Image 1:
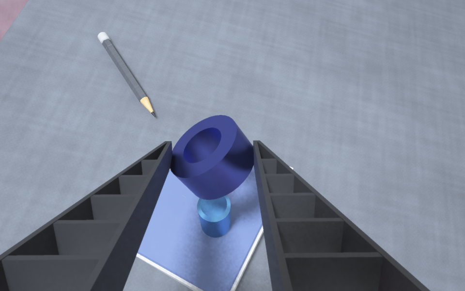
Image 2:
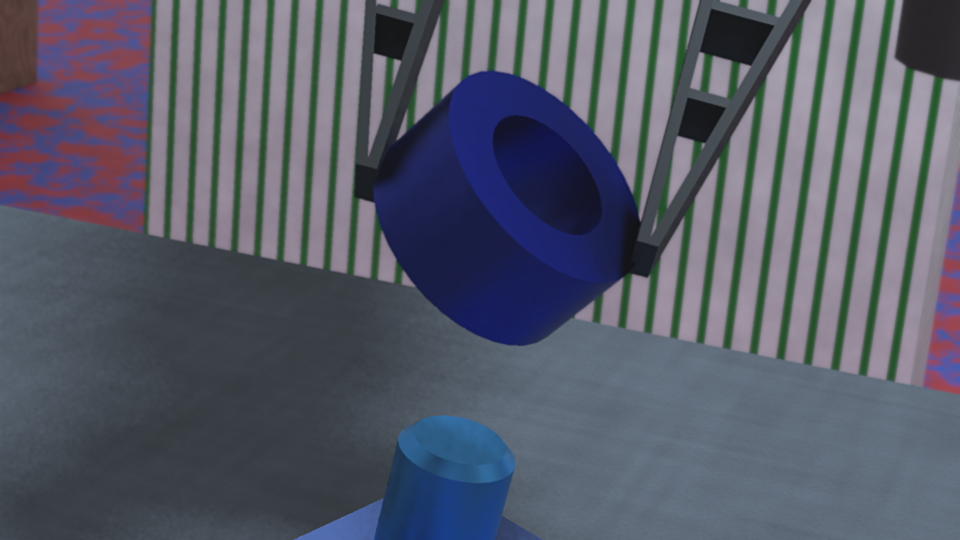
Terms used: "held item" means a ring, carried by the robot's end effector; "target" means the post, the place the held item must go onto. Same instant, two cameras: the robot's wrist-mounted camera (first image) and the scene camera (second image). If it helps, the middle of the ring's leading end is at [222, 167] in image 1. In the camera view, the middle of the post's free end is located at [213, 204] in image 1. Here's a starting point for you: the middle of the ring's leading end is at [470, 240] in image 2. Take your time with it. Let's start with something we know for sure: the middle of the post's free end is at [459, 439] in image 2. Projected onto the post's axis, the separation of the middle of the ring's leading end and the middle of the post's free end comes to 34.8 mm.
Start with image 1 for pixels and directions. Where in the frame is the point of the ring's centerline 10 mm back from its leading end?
[211, 155]

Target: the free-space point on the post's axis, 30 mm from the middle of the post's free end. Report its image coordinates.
[210, 180]

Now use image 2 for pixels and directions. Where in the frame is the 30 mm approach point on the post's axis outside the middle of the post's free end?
[503, 268]

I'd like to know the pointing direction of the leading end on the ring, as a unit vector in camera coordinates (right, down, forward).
[-0.63, 0.53, 0.56]

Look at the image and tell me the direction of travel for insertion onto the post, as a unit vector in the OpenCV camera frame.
[-0.22, 0.89, 0.39]

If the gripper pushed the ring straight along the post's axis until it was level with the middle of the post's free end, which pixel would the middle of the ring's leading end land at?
[420, 443]

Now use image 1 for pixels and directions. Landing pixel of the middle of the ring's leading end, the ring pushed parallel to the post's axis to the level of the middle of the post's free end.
[223, 196]

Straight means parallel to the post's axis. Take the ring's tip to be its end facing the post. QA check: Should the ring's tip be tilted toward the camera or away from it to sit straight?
The tip should be tilted 18° away from the camera.

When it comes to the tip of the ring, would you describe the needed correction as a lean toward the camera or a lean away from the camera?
Away

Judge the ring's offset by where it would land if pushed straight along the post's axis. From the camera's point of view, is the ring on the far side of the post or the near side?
The far side

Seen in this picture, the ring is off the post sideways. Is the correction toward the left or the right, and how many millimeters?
Toward the left, 6.0 mm

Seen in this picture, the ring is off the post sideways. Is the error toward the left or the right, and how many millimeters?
Toward the right, 6.0 mm
